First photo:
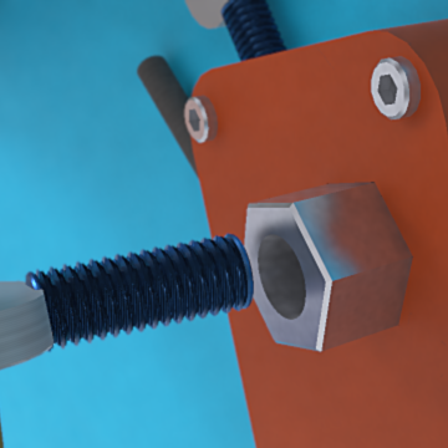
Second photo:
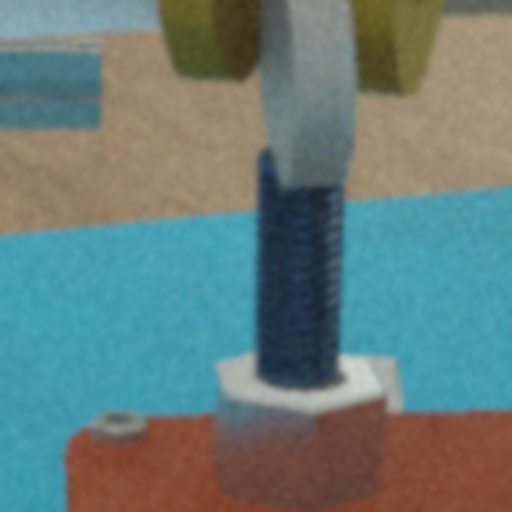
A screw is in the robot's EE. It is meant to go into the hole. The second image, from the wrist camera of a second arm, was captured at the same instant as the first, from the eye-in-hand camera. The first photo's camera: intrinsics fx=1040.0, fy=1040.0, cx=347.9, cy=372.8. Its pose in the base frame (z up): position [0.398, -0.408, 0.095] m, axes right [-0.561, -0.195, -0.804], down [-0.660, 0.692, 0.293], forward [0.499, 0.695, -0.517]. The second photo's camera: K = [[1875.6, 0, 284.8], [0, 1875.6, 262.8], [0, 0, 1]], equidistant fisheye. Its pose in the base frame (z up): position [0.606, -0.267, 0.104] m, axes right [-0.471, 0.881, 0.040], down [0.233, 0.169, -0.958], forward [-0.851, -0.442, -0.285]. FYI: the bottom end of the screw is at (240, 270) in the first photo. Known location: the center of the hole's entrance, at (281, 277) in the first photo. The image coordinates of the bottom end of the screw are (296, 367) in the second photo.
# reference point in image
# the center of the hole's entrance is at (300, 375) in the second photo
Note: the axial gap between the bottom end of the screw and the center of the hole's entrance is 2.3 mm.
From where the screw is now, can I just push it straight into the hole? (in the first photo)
Not yet. Tilt the screw's rear end 4° toward the bottom of the picture and 8° nearer to the camera, pivoting on its leading end. Move the screw 2 mm toward the bottom of the picture and 4 mm nearer to the camera. Then guide it straight in.

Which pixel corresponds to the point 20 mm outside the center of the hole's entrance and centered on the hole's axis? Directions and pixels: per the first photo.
(95, 331)

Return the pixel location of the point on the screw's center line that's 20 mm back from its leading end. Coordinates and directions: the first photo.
(42, 310)

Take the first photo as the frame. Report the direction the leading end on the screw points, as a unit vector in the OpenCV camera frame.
[0.89, -0.23, 0.40]

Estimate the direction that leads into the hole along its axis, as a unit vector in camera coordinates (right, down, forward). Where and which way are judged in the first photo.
[0.80, -0.29, 0.52]

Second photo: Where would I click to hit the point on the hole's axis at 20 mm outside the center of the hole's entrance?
(310, 166)

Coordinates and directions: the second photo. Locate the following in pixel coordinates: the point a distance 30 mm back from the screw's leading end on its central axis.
(303, 52)

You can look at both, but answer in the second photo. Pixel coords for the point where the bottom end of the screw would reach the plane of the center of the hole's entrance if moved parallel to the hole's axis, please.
(295, 390)

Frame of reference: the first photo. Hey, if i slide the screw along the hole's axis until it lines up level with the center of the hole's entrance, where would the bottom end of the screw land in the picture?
(259, 265)
